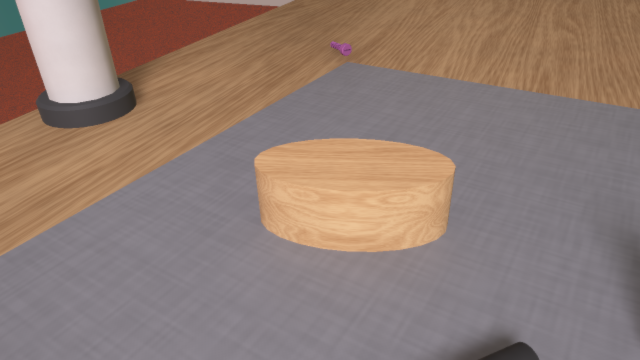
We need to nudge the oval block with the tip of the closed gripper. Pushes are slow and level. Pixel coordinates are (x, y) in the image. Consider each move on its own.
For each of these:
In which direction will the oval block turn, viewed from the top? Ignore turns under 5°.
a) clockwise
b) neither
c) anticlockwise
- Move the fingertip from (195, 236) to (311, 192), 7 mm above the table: a
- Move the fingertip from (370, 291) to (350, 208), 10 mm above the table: b
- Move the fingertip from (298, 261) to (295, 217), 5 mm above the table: a
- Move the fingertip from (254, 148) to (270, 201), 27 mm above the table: c
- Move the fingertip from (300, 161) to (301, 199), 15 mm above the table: c
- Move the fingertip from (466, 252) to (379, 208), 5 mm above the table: c
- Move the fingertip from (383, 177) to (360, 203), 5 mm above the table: b
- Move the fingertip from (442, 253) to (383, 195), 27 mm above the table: c
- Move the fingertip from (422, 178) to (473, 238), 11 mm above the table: a
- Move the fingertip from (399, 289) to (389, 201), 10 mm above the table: c
